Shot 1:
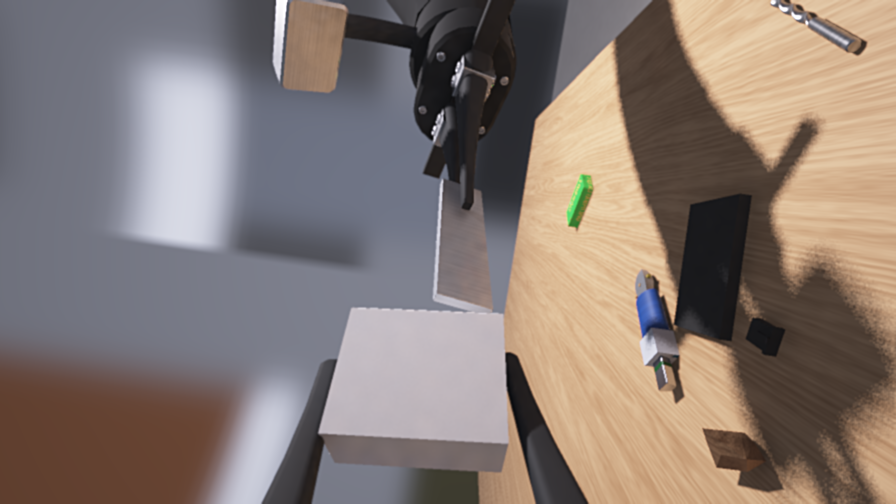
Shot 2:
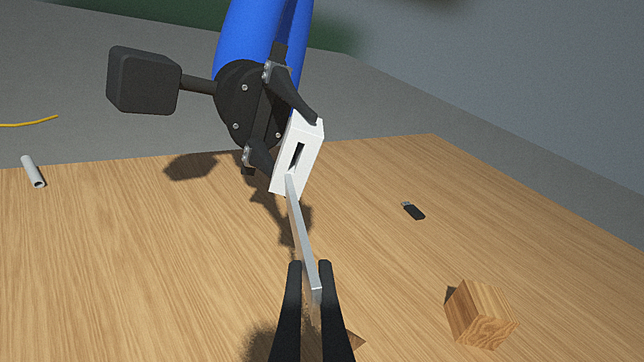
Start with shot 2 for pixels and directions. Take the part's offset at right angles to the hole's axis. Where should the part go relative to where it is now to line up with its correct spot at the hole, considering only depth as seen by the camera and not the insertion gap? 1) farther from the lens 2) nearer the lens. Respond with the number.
2
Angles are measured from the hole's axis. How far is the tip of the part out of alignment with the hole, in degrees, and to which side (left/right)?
10.5 degrees, left
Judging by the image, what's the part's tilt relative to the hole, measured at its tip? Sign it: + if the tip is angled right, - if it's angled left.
-10.5°
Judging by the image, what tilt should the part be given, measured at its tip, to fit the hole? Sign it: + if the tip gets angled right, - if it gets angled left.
10.5°
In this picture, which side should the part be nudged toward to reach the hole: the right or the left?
It should be nudged toward the right.
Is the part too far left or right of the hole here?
left
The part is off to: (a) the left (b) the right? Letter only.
a
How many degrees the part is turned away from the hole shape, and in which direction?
20.4° counterclockwise
